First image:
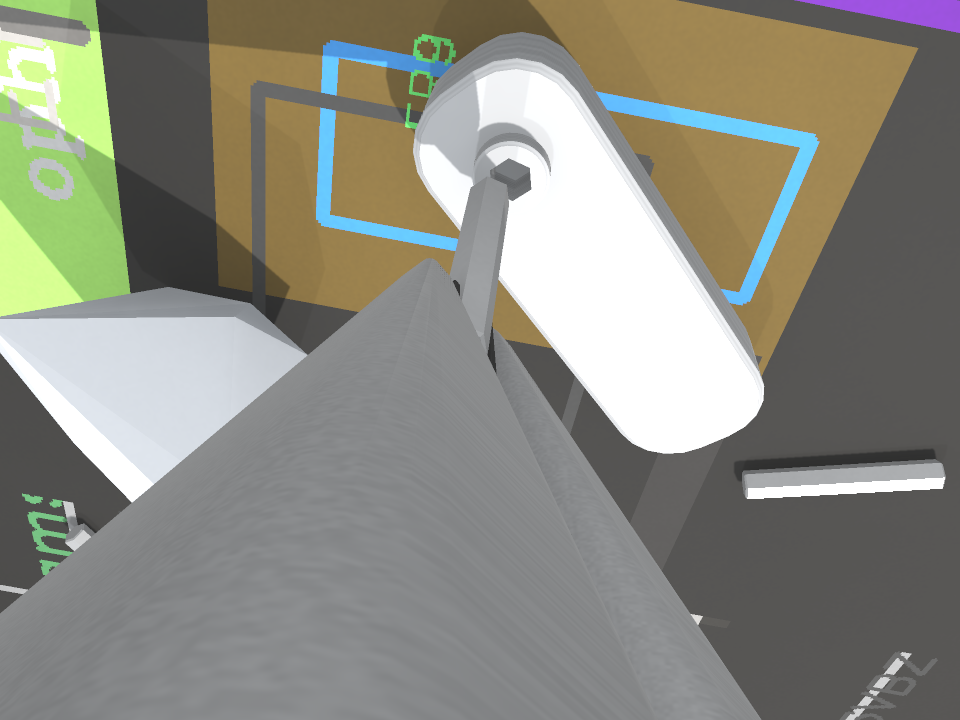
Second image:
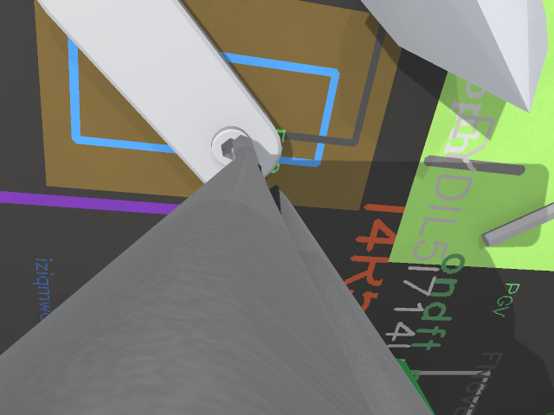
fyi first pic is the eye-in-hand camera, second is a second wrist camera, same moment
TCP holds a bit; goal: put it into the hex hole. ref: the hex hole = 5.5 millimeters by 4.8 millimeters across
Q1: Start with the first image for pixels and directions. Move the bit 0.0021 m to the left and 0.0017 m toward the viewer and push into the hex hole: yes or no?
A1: No. That move goes the wrong way. Move the bit 0.0021 m to the right and 0.0017 m toward the viewer. Then slide it straight in.
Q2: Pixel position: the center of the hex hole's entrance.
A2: (510, 180)
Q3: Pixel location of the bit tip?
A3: (490, 194)
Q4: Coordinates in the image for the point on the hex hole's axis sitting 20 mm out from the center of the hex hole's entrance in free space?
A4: (498, 263)
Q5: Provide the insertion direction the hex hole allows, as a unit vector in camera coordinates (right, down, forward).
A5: [0.09, -0.59, 0.80]
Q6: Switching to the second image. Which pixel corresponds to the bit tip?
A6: (242, 144)
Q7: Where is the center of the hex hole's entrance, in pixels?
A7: (232, 149)
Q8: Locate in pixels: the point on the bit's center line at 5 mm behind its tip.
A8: (244, 151)
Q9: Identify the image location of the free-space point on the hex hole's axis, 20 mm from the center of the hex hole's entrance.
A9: (238, 182)
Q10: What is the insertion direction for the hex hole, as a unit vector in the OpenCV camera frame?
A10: [-0.15, -0.44, 0.89]
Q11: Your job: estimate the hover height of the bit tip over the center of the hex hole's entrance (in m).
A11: 0.0013
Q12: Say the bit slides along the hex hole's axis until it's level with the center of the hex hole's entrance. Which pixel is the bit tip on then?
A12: (241, 142)
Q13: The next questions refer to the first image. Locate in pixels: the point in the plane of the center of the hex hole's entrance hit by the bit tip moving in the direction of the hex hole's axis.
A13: (491, 190)
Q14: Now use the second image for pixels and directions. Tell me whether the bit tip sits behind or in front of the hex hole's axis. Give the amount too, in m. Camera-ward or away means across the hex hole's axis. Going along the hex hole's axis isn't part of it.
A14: 0.0009 m in front
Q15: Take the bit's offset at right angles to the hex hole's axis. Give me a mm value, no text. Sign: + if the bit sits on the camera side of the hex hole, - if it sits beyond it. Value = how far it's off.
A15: 0.9
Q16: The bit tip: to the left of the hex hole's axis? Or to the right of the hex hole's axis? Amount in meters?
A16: 0.0026 m right
